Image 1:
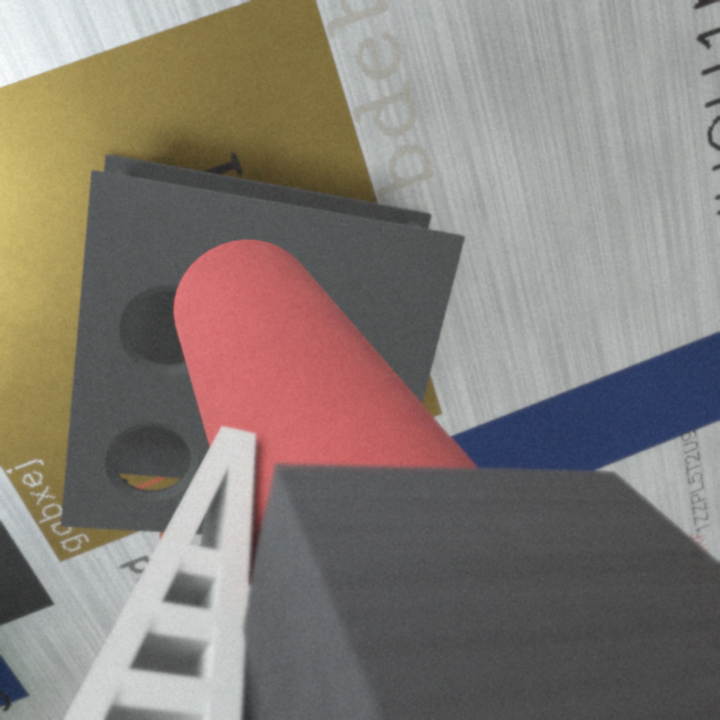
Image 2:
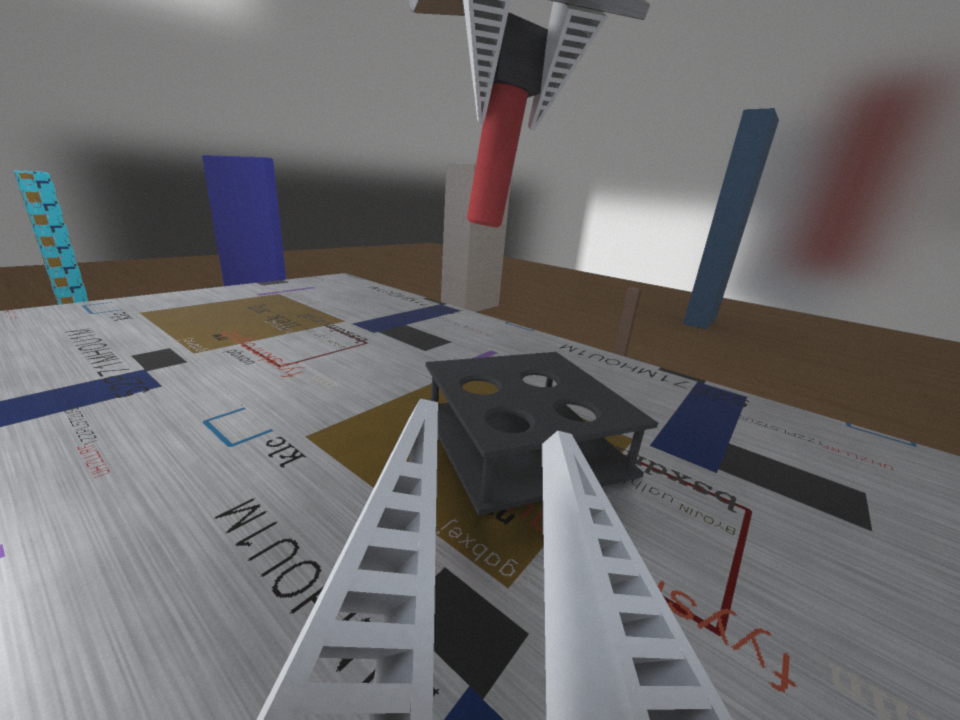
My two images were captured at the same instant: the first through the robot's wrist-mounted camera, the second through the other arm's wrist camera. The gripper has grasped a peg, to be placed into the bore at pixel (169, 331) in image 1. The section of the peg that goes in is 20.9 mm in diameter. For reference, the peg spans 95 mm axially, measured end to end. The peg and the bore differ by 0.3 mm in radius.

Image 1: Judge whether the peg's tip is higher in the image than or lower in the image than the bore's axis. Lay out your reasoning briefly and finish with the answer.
Leading end at (244, 304), bore at (169, 331)
Gap along the axis ≈ 85.7 mm
Pushed straight in, it lands at (223, 202)
Its miss has a component of 125.6 px toward the top of the picture
Scale that way ≈ 3.76 px/mm
Offset = 125.6 / 3.76 = 33.4 mm
Answer: Higher
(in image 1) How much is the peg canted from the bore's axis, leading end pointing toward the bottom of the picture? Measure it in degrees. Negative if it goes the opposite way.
-2
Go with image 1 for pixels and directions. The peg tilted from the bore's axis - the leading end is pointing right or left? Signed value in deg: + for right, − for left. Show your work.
Leading end at (244, 304)
50 mm back along its center line: (339, 480)
If it were straight, that would be at (278, 471)
The difference has a component of 61.9 px right
At about 10.91 px/mm, that's 61.9 / 10.91 = 5.7 mm
Its back end leans asin(5.7 / 50) = 7° that way, so its leading end points left
Answer: -7
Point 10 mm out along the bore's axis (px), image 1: (168, 344)
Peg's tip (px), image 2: (483, 224)
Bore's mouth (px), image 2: (480, 384)
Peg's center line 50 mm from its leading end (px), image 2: (501, 129)
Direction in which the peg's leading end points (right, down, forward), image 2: [-0.19, 0.92, 0.35]
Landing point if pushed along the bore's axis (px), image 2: (473, 359)
